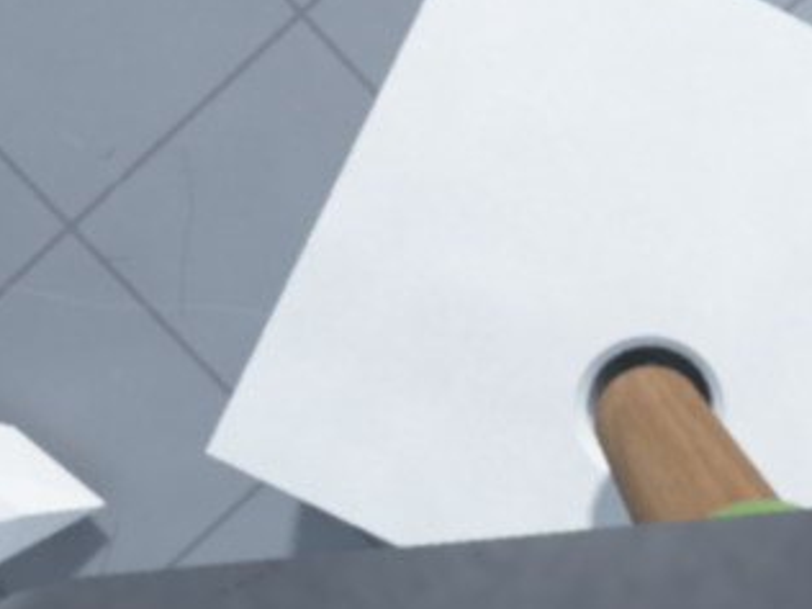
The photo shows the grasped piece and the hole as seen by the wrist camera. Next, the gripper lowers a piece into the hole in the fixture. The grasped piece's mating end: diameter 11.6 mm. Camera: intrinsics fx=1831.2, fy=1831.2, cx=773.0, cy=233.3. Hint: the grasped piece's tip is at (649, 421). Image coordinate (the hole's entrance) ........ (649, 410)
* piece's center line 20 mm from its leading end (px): (676, 466)
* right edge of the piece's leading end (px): (705, 419)
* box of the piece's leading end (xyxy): [594, 366, 705, 476]
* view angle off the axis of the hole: 13.1°

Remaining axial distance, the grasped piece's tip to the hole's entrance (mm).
Unclear from nearly end-on: probably 0 to 21 mm. A look from the side would help.
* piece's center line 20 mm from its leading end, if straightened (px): (638, 470)
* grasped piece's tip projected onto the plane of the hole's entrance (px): (654, 404)

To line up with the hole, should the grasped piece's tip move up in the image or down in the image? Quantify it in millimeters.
down, 0.7 mm

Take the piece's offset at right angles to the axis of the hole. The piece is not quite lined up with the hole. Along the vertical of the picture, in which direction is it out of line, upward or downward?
Upward

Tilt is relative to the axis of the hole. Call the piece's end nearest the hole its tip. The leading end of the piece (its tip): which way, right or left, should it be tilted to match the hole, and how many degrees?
Right, 10.0°

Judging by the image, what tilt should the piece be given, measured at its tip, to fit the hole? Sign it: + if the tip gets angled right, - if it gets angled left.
10.0°
